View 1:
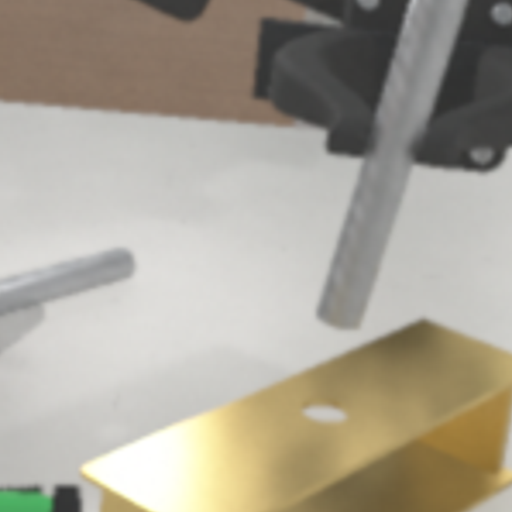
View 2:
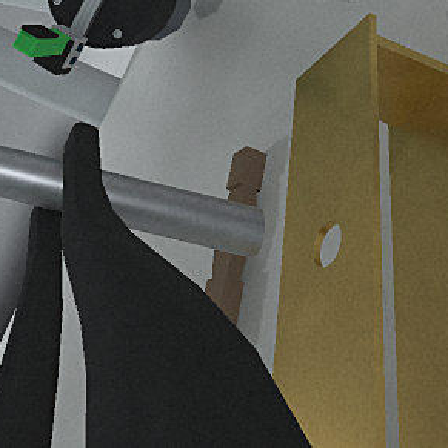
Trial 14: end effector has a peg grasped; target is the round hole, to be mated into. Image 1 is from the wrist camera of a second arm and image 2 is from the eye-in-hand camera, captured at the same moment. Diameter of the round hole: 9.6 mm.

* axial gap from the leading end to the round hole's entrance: 17 mm
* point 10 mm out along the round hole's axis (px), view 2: (281, 225)
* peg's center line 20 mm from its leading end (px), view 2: (152, 207)
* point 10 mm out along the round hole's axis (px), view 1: (331, 365)
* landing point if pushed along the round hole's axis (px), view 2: (337, 266)
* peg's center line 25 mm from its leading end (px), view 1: (374, 205)

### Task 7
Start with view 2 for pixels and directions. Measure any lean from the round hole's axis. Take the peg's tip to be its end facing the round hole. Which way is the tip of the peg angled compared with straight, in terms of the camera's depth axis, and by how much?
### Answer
Toward the camera, 4°
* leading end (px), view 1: (338, 319)

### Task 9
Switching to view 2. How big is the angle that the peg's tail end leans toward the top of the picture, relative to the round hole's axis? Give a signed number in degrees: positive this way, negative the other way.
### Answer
-9
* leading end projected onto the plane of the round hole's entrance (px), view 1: (328, 395)
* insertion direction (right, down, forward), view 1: [-0.08, 0.91, 0.40]

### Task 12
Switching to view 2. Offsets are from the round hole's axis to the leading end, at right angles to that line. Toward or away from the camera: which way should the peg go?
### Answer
Away from the camera

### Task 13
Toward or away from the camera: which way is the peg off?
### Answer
Toward the camera
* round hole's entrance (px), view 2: (326, 243)
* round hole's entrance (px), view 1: (325, 410)
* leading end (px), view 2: (255, 232)

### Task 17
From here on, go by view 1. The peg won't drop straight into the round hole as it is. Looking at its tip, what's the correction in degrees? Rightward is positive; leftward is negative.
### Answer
+10°

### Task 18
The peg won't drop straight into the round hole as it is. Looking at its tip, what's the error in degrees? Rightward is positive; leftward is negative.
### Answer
-10°
